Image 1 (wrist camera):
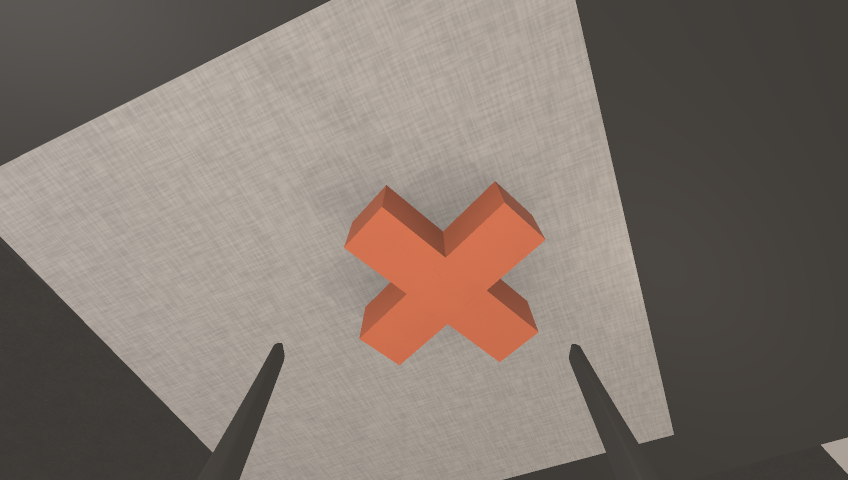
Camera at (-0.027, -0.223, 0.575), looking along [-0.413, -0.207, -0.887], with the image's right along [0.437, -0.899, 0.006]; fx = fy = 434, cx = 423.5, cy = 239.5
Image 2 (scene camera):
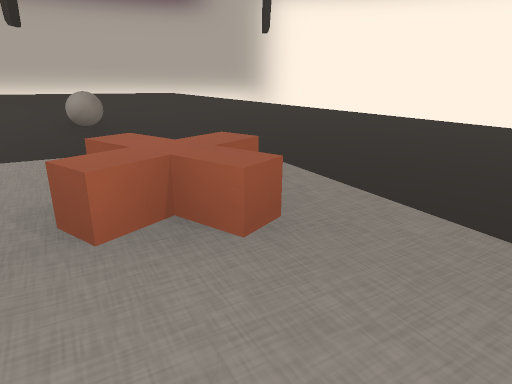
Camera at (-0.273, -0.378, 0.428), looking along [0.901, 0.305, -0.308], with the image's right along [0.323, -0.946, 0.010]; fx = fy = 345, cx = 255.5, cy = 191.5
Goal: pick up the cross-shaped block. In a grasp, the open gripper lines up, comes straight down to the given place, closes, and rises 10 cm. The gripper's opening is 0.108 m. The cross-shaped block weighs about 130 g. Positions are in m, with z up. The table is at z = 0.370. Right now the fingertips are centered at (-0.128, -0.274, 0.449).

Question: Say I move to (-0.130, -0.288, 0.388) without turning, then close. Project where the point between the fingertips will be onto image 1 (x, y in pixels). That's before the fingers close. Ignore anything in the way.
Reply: (447, 279)

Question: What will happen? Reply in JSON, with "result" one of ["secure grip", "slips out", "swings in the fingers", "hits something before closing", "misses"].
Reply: {"result": "secure grip"}

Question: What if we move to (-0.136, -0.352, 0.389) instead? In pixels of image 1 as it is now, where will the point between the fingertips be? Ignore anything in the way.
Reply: (547, 332)

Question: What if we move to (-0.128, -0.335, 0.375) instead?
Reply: (523, 294)

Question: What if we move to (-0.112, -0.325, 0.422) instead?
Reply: (544, 320)

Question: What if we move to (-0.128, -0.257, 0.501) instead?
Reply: (370, 464)
